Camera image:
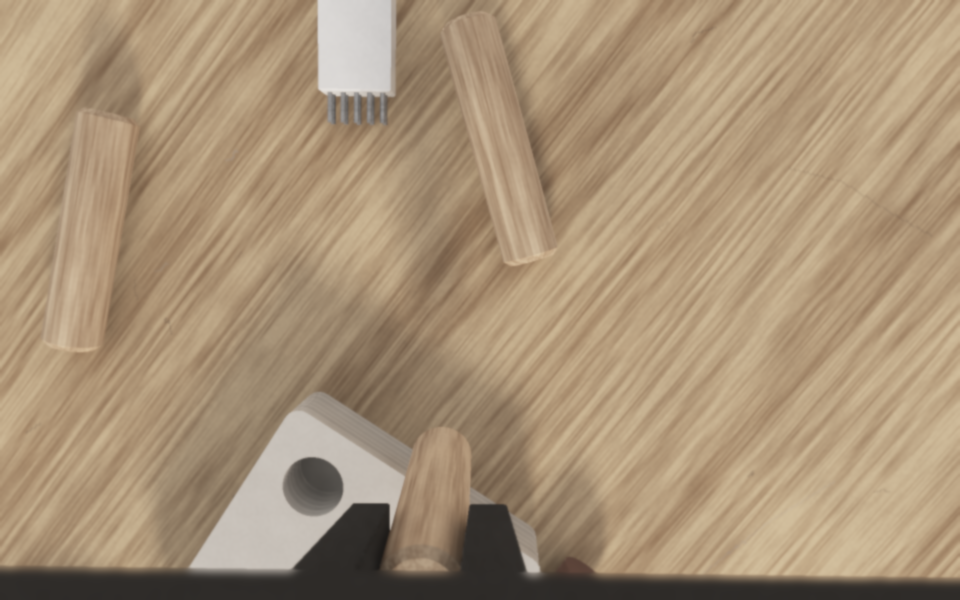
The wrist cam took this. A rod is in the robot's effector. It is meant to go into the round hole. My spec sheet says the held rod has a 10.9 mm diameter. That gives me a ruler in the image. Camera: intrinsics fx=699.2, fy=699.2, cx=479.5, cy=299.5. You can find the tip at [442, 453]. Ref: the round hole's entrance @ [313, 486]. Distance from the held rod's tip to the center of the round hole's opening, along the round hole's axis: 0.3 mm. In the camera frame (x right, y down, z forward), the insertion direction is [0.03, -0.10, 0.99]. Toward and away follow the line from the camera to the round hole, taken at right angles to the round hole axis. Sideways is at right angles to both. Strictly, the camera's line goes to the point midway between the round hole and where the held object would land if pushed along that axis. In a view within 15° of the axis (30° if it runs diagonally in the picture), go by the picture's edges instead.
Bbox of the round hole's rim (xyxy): [282, 457, 343, 516]
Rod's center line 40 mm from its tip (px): [424, 564]
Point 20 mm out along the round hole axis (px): [279, 533]
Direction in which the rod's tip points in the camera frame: [0.00, -0.14, 0.99]
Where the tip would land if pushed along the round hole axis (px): [442, 452]
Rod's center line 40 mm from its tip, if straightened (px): [416, 553]

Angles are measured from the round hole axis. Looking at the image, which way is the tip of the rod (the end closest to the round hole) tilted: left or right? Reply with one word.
left

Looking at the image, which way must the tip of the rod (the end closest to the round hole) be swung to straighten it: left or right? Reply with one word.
right

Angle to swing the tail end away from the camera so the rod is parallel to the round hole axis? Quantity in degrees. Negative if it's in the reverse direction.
-1.1

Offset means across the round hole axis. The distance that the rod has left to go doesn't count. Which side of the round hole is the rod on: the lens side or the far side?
the lens side

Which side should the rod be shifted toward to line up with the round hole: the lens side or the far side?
the far side

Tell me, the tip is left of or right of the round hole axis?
Right

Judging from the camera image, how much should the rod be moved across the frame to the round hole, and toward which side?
18.6 mm toward the left
